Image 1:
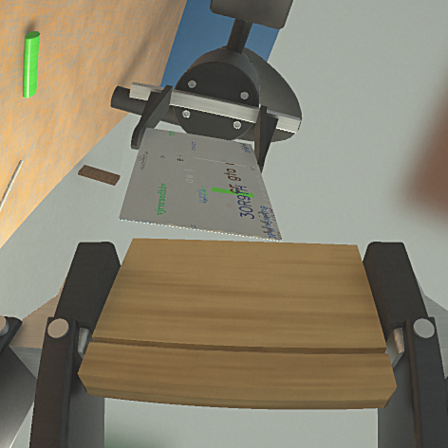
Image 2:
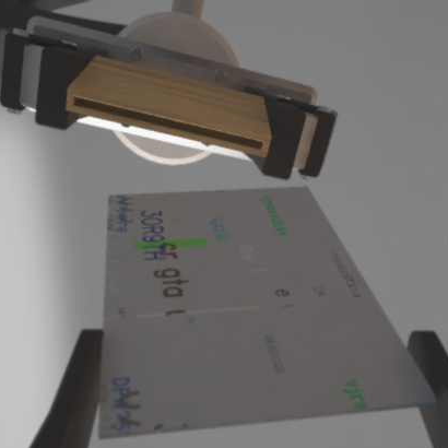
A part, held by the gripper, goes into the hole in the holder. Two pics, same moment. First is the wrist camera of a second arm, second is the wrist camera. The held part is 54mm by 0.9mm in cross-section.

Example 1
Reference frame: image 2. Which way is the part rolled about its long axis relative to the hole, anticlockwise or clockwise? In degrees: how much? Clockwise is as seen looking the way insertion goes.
Anticlockwise, 13 deg
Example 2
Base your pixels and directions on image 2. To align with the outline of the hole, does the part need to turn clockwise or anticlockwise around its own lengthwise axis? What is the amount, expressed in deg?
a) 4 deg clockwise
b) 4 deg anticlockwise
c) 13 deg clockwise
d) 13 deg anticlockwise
c
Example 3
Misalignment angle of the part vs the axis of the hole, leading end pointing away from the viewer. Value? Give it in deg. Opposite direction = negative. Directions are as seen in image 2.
0
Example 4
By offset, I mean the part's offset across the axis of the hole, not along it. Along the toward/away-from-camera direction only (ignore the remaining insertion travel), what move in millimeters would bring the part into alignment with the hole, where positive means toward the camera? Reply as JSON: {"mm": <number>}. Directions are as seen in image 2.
{"mm": 9.3}
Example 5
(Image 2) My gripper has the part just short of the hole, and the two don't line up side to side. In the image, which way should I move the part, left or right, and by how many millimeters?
Left, 13.7 mm
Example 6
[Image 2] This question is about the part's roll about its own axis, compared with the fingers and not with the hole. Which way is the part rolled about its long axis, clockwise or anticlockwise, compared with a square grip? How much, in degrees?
0 deg
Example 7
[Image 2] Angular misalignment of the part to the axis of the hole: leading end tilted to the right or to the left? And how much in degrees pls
Left, 8 deg
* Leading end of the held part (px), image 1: (202, 229)
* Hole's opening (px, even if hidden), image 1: (244, 250)
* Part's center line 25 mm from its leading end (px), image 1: (200, 192)
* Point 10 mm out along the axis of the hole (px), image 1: (245, 230)
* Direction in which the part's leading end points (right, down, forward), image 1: [0.10, 0.60, -0.80]
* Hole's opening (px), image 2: (170, 124)
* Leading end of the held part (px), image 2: (210, 191)
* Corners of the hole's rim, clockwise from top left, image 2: (73, 96), (263, 142), (261, 149), (73, 105)
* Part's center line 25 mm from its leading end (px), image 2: (222, 235)
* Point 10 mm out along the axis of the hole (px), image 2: (167, 134)
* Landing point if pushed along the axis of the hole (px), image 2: (211, 162)
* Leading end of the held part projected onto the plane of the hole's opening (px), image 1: (192, 274)
